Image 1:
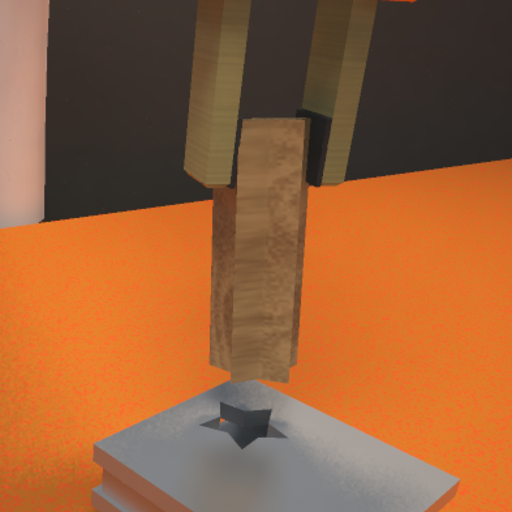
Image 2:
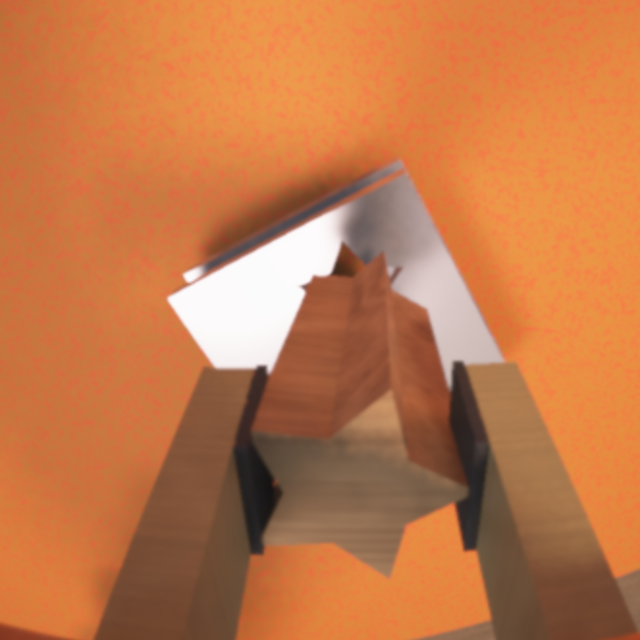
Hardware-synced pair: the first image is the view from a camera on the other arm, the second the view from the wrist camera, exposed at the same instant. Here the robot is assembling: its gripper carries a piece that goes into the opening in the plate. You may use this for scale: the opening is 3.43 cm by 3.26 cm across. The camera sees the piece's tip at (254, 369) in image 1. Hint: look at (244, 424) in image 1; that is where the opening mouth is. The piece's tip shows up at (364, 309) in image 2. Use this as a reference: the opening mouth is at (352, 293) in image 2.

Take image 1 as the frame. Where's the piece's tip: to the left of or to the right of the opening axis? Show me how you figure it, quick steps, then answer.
Tip at (254, 369), opening at (244, 424)
Gap along the axis ≈ 21.4 mm
Pushed straight in, it lands at (247, 417)
Its miss has a component of 2.4 px right
Scale that way ≈ 2.59 px/mm
Offset = 2.4 / 2.59 = 0.9 mm
So: right
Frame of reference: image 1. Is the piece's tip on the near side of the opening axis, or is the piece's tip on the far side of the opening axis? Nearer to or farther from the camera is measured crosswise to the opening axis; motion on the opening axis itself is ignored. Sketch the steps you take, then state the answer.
Image 1: tip at (254, 369), opening at (244, 424)
Image 2: tip at (364, 309), opening at (352, 293)
Let g be the gap along the axis, d the offset away from image 1's camera, and s the offset to the right in image 1
s ≈ 0.9 mm
In image 1 it looks 21.0 mm out along the axis: 0.85 g + 0.52 d = 21.0
In image 2 it looks 4.6 mm out along the axis: 0.4 g - 0.82 d + 0.41 s = 4.6
Solving: g = 21.5 mm, d = 5.3 mm
So: far side
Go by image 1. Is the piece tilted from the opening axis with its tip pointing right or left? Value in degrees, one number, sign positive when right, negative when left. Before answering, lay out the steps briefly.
Tip at (254, 369)
50 mm back along its center line: (260, 238)
If it were straight, that would be at (273, 243)
The difference has a component of 13.5 px left
At about 2.86 px/mm, that's 13.5 / 2.86 = 4.7 mm
Its tail end leans asin(4.7 / 50) = 5° that way, so its tip points right
So: 5
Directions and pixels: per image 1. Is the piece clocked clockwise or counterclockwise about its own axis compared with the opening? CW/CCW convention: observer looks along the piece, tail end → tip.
clockwise
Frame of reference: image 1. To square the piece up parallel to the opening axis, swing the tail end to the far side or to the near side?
near side
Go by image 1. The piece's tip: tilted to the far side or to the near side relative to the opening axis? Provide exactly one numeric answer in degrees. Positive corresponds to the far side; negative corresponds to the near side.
-6
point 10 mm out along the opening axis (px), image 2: (352, 306)
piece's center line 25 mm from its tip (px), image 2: (362, 339)
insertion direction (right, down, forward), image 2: [-0.02, -0.27, 0.96]
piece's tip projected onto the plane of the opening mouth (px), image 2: (363, 280)
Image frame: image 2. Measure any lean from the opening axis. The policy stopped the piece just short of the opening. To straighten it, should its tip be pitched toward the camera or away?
Its tip should be pitched toward the camera.
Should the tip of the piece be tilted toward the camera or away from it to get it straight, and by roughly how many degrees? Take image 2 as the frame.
Toward the camera, 8°
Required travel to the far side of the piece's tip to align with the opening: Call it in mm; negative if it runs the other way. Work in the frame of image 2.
4.2
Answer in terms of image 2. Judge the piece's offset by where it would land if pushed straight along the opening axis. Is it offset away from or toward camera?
Toward
